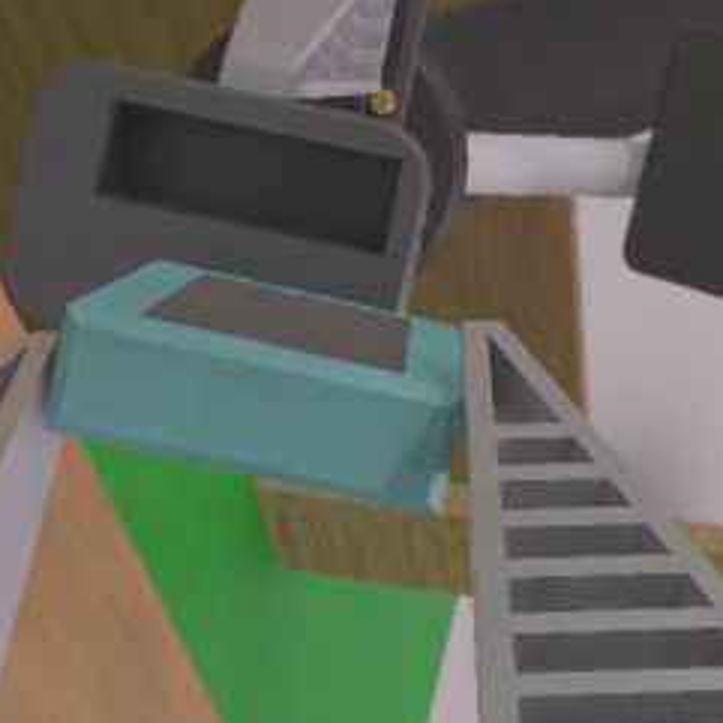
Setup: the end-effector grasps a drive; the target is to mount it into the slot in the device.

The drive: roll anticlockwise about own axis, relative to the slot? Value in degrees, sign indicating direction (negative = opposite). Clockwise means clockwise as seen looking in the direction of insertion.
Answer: -1
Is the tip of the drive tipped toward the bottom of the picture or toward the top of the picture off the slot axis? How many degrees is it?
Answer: Up, 1°
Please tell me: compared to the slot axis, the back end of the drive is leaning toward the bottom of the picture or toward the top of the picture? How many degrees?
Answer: Down, 1°
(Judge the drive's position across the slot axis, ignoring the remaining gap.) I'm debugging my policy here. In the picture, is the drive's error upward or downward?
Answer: Downward
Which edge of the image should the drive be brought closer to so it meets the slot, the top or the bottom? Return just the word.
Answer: top
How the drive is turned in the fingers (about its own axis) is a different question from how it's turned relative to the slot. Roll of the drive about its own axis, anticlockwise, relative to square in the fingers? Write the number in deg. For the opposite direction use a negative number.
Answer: -14
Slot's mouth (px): (248, 177)
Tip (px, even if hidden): (301, 339)
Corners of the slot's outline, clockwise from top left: (111, 97), (403, 159), (383, 256), (93, 195)
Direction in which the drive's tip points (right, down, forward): [-0.04, -0.15, 0.99]
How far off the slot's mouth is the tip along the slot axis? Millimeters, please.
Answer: Unclear from nearly end-on: about 10 to 35 mm. A side view would settle it.
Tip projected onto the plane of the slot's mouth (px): (309, 329)
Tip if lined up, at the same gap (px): (236, 178)
